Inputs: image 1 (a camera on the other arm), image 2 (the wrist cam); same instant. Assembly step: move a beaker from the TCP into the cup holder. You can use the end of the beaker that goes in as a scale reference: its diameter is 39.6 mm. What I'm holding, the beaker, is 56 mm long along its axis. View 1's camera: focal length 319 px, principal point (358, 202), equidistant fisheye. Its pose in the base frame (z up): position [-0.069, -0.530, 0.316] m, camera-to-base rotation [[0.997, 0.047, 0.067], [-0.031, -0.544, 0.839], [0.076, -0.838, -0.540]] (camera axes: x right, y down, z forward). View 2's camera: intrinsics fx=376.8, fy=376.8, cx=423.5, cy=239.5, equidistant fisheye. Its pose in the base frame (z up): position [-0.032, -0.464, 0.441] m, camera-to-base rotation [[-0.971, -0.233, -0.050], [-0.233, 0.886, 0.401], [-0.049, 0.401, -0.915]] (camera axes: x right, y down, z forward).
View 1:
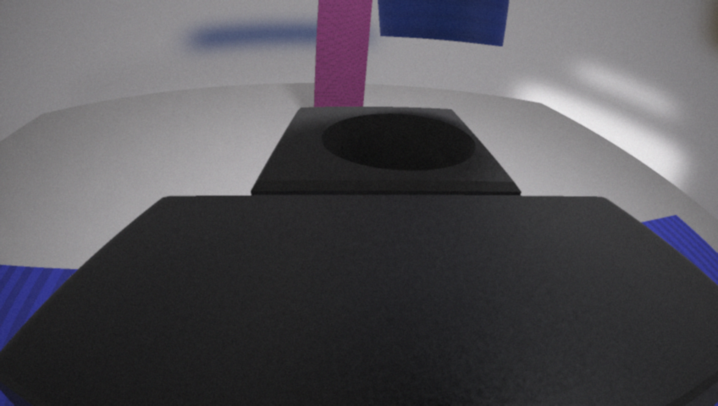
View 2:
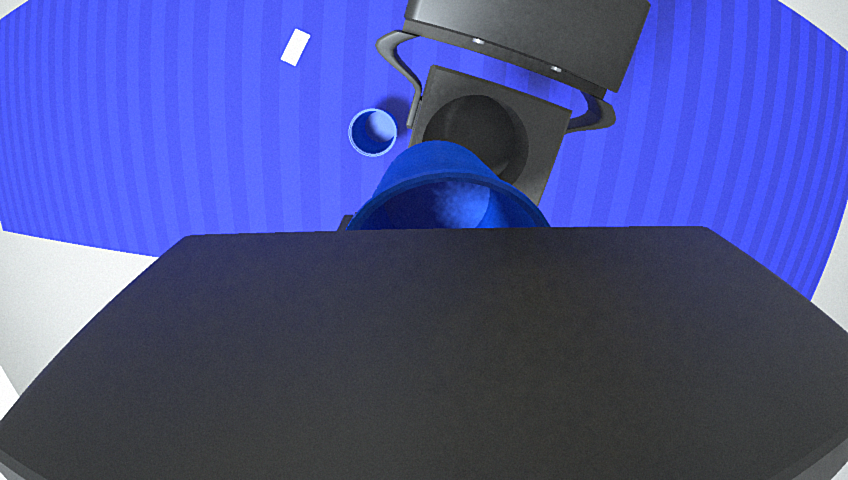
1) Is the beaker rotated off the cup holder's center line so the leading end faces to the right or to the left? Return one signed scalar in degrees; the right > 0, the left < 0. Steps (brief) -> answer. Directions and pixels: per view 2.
Leading end at (436, 195)
20 mm back along its center line: (439, 217)
If it were straight, that would be at (440, 215)
The difference has a component of 0.4 px to the left
At about 3.28 px/mm, that's 0.4 / 3.28 = 0.1 mm
Its rear end leans asin(0.1 / 20) = 0° that way
Answer: 0
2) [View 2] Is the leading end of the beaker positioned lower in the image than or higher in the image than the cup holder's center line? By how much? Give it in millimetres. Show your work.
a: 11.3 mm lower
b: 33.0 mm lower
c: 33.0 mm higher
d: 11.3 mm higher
Leading end at (436, 195), cup holder at (476, 149)
Gap along the axis ≈ 28.5 mm
Pushed straight in, it lands at (432, 174)
Its miss has a component of 25.9 px toward the bottom of the picture
Scale that way ≈ 2.3 px/mm
Offset = 25.9 / 2.3 = 11.3 mm
Answer: a
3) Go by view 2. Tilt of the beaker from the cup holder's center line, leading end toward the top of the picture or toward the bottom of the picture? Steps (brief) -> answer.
Leading end at (436, 195)
20 mm back along its center line: (439, 217)
If it were straight, that would be at (440, 215)
The difference has a component of 2.2 px toward the bottom of the picture
At about 3.06 px/mm, that's 2.2 / 3.06 = 0.7 mm
Its rear end leans asin(0.7 / 20) = 2° that way, so its leading end points toward the top of the picture
Answer: up
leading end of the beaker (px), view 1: (441, 39)
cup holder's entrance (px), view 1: (399, 135)
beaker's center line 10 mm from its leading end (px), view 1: (442, 9)
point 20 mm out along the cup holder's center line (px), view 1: (402, 69)
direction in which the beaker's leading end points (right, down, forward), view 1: [0.00, 0.86, 0.51]
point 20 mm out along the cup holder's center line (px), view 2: (484, 159)
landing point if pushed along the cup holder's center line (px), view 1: (435, 120)
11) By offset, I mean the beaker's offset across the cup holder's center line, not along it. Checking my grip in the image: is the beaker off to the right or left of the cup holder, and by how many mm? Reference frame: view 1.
Right, 11.2 mm
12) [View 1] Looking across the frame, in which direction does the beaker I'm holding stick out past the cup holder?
To the right.
